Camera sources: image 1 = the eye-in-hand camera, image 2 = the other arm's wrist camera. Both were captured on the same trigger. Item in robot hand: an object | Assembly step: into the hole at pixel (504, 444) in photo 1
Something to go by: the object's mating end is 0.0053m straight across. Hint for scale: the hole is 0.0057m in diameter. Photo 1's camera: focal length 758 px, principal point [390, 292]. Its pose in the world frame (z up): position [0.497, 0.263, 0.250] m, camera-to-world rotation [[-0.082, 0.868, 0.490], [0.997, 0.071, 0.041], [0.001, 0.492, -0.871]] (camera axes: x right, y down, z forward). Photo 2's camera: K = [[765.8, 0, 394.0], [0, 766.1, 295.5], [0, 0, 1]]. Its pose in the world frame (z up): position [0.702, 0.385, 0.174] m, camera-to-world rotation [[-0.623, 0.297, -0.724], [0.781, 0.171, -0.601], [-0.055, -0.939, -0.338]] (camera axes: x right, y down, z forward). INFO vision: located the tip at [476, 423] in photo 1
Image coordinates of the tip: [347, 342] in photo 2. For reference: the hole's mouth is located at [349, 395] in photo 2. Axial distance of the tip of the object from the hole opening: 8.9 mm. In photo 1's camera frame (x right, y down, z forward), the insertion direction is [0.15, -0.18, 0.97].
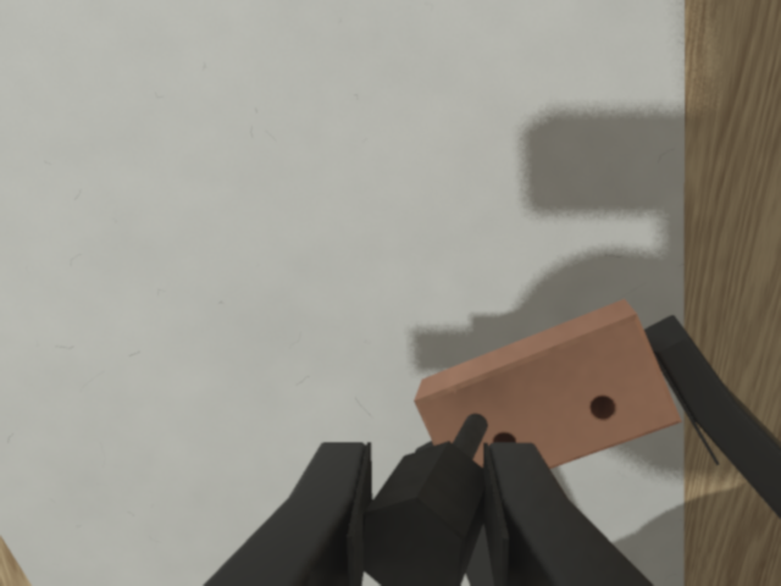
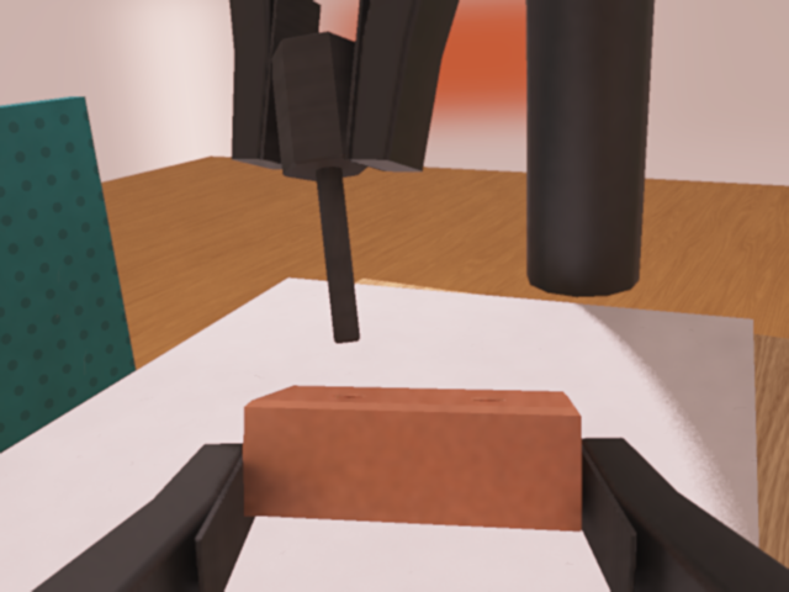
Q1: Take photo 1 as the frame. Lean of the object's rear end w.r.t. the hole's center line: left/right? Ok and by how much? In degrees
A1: 8° left
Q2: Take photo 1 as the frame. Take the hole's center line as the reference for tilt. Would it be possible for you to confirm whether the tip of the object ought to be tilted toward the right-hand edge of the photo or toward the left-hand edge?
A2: It ought to be tilted toward the left-hand edge.
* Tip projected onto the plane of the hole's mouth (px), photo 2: [347, 389]
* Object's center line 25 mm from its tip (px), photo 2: [333, 214]
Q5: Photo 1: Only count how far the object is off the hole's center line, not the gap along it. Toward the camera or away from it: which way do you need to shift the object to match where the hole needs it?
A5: Away
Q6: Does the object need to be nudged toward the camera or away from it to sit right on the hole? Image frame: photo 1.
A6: Away from it
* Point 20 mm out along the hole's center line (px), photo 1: [504, 479]
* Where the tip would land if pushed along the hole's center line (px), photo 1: [478, 410]
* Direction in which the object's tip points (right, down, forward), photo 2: [0.11, 0.99, -0.08]
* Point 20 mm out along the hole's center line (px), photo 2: [350, 283]
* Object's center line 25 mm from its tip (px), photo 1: [454, 467]
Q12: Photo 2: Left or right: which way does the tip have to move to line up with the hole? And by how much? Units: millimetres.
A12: 0.4 mm right
